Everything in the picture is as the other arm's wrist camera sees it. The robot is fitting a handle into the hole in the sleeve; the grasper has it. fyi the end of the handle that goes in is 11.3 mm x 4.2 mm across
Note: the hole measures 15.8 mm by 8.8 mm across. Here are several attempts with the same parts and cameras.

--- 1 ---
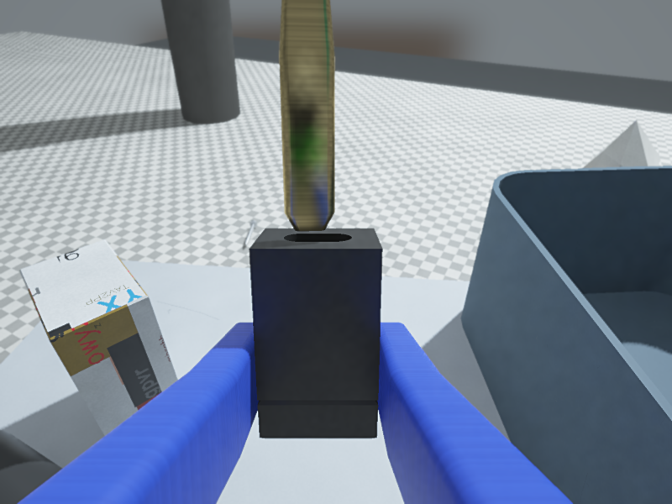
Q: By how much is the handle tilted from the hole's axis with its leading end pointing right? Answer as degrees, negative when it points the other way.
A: 0

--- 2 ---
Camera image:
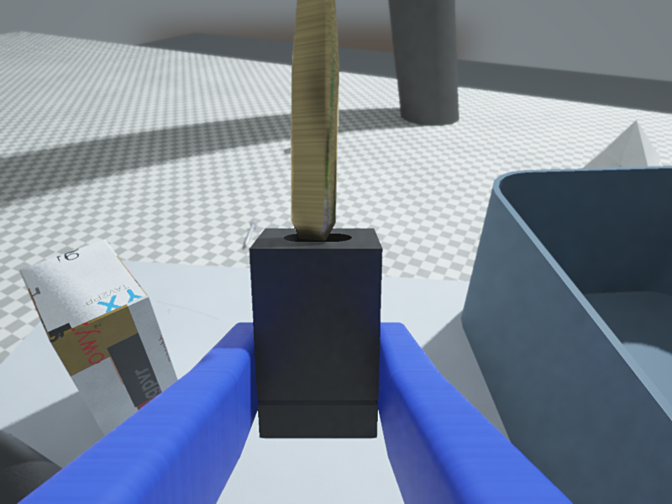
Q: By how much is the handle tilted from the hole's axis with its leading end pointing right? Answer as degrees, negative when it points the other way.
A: -2

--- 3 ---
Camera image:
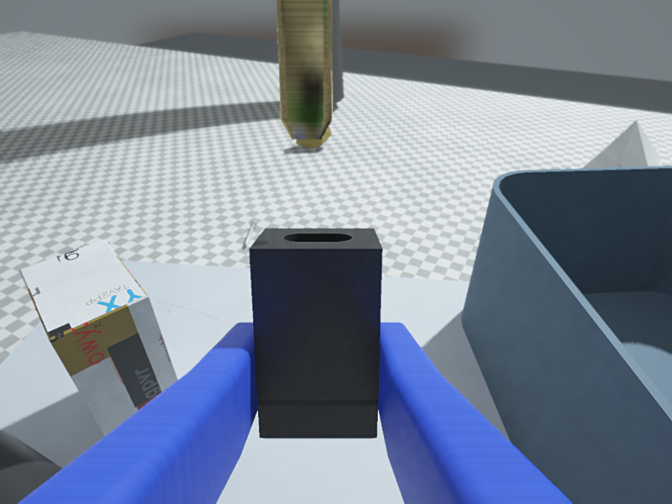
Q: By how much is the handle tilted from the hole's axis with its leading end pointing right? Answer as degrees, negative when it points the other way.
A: 0
